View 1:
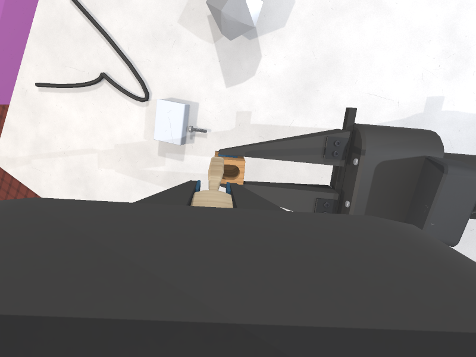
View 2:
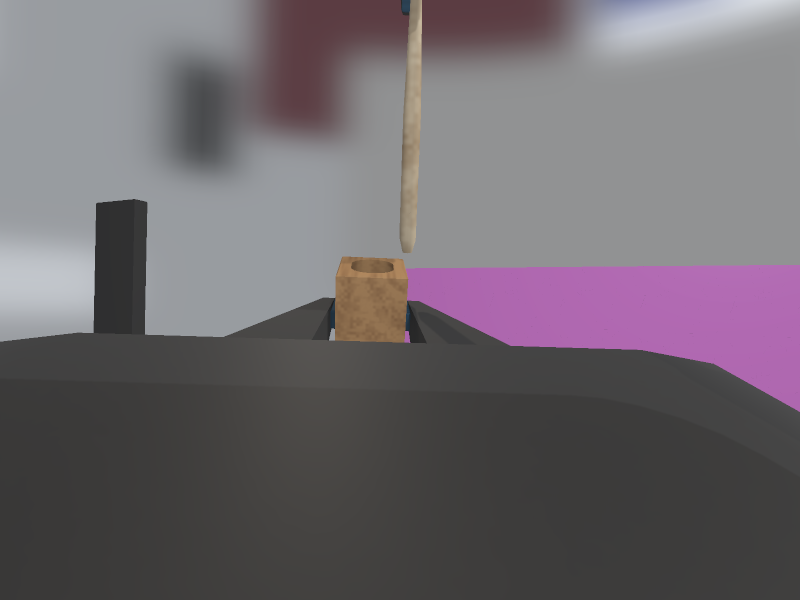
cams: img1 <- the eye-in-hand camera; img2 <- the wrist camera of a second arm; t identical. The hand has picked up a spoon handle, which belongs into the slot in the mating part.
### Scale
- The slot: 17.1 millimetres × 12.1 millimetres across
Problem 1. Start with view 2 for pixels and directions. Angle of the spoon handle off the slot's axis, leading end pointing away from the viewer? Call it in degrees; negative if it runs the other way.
-1
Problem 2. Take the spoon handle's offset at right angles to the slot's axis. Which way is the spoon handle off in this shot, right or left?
It's off to the right.
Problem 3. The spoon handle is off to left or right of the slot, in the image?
Right
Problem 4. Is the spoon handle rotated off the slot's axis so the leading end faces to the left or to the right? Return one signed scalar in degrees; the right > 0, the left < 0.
1
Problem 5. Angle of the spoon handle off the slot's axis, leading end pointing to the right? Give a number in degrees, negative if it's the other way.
1
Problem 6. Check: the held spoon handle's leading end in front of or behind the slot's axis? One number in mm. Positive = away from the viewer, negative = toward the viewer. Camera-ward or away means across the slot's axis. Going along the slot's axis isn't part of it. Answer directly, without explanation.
9.8
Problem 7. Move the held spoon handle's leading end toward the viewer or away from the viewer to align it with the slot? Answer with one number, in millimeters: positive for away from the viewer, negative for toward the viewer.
-9.8
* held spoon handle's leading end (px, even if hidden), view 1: [217, 158]
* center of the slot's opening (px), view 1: [228, 172]
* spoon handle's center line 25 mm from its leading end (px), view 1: [216, 166]
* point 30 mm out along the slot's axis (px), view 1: [230, 182]
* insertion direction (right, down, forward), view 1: [-0.06, -0.27, 0.96]
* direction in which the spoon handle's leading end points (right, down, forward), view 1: [-0.04, -0.28, 0.96]
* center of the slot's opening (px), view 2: [372, 266]
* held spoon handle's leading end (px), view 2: [406, 251]
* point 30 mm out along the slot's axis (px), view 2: [376, 156]
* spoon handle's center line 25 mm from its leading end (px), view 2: [410, 166]
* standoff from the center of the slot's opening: 2.8 mm
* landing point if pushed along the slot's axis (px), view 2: [406, 260]
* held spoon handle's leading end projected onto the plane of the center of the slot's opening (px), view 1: [217, 158]
